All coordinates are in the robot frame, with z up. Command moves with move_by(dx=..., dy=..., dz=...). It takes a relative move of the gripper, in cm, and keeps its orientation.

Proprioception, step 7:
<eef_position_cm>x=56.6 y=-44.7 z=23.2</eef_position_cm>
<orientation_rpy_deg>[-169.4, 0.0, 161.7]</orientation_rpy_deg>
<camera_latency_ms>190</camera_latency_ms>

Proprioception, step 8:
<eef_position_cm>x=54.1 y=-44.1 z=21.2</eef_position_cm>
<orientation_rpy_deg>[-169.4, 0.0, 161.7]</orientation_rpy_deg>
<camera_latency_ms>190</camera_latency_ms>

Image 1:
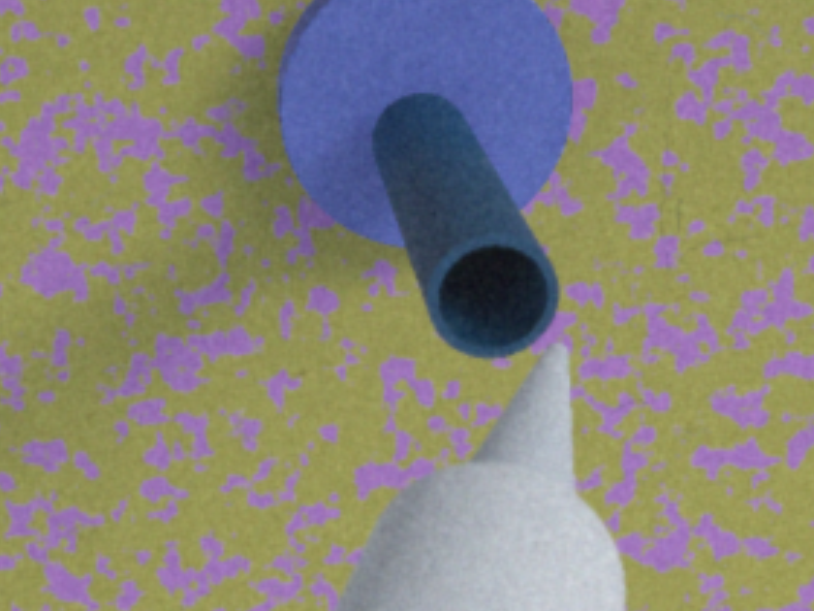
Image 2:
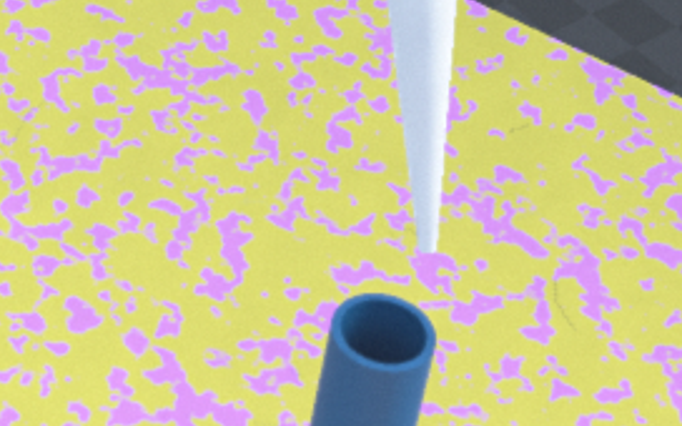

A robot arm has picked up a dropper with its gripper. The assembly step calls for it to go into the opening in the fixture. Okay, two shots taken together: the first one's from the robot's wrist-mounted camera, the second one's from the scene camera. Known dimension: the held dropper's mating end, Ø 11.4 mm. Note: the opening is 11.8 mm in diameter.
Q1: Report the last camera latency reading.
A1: 190 ms
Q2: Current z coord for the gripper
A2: 21.2
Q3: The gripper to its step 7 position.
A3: move_by(dx=2.5, dy=-0.6, dz=2.0)
